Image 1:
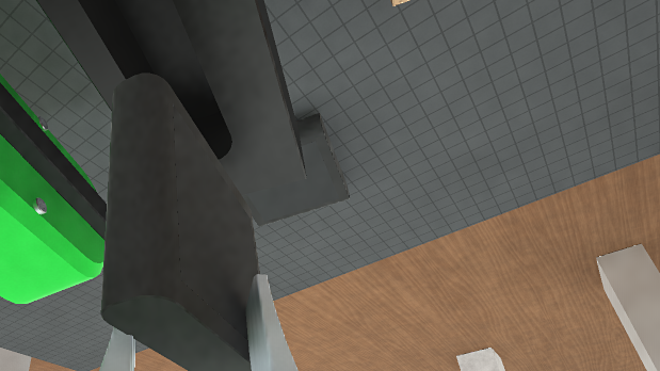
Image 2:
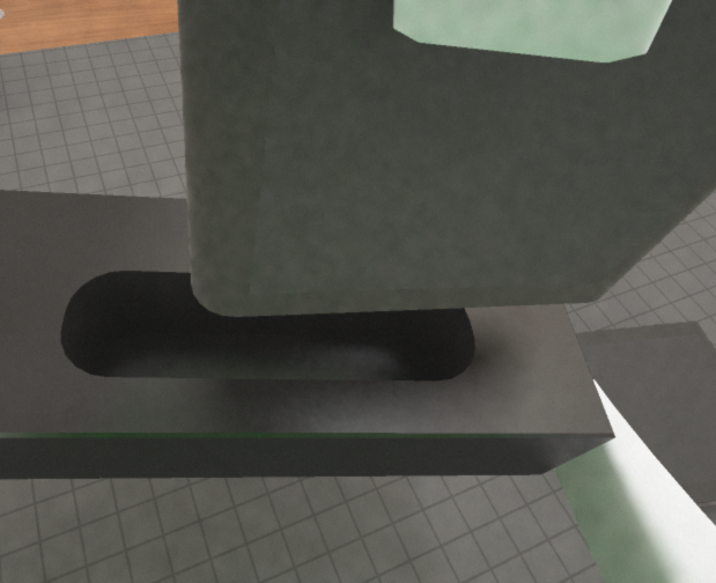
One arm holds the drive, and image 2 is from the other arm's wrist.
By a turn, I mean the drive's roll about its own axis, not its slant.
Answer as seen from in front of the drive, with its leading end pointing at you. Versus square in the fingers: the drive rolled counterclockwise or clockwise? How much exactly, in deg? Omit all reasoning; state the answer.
clockwise, 32 degrees
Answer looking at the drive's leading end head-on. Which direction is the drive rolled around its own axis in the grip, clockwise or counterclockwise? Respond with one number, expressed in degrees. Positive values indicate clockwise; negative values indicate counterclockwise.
32
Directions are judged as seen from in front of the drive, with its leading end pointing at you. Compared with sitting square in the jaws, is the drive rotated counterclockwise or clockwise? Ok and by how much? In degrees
clockwise, 32 degrees
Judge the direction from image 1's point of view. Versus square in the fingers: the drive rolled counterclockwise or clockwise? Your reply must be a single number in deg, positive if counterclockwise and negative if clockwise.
32
